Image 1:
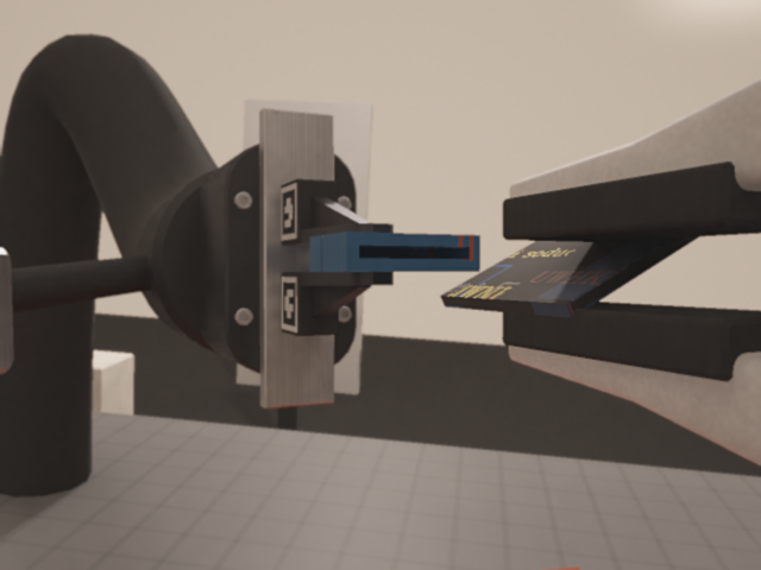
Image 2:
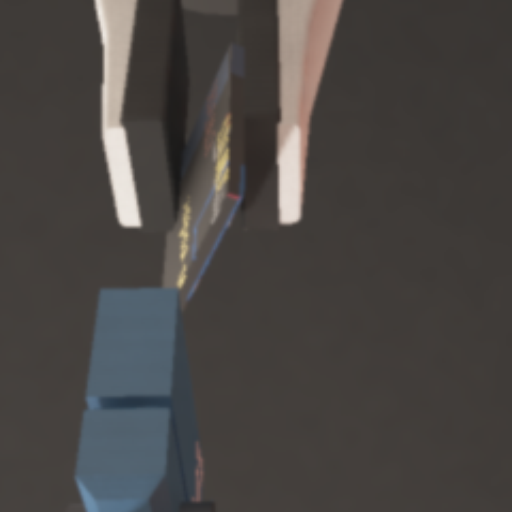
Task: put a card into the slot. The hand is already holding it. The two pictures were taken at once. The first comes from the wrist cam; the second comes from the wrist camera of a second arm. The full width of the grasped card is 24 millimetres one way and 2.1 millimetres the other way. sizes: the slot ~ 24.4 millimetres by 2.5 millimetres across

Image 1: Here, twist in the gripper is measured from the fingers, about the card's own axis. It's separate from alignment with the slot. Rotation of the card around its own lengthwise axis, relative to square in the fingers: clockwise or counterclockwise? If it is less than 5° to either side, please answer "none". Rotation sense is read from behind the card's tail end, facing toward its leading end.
counterclockwise
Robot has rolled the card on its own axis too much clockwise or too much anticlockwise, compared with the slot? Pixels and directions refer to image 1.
anticlockwise
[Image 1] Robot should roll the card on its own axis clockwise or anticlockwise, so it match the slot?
clockwise
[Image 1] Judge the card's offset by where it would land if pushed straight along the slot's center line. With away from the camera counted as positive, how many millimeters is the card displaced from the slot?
3.4 mm
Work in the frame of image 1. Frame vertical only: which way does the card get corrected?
Toward the top
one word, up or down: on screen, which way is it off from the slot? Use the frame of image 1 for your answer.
down
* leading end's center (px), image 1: (497, 269)
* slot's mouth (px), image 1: (416, 252)
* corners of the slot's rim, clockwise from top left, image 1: (359, 245), (469, 247), (469, 259), (359, 258)
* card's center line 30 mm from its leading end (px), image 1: (626, 268)
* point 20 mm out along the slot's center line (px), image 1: (468, 249)
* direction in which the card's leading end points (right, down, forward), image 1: [-0.41, -0.02, 0.91]
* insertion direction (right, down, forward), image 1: [-0.41, -0.02, 0.91]
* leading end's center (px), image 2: (198, 266)
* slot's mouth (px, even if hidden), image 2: (157, 388)
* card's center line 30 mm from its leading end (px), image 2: (206, 124)
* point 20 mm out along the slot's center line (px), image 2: (167, 264)
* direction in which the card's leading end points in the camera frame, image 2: [0.02, 0.82, -0.58]
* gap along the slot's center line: 23.6 mm
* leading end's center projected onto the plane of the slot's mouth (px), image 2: (191, 408)
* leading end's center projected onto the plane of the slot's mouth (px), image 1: (431, 269)
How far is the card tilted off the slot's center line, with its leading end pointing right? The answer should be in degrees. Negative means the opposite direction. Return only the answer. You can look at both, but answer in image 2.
0
